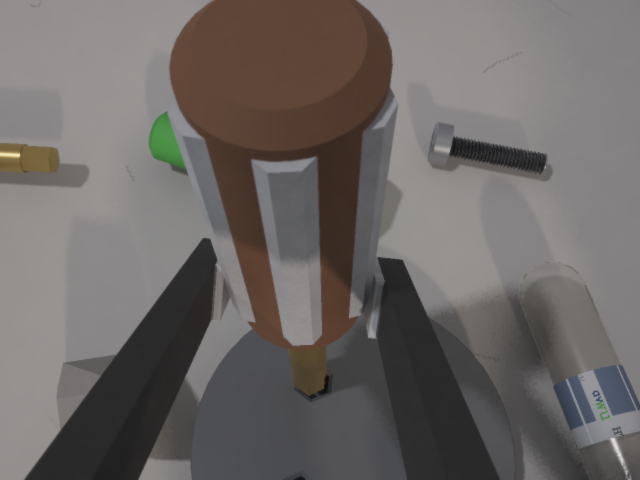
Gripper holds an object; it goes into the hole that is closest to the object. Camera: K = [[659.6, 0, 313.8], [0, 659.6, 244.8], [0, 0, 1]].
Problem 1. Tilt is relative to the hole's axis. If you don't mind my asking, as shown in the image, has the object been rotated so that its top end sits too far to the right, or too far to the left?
Its top end sits 3° too far to the left.
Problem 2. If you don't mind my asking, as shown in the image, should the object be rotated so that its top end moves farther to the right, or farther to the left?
Its top end should move 3° farther to the right.
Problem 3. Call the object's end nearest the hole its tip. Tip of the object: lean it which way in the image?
Left
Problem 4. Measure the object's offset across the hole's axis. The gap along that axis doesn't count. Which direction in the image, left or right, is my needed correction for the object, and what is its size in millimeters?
Right, 1.2 mm
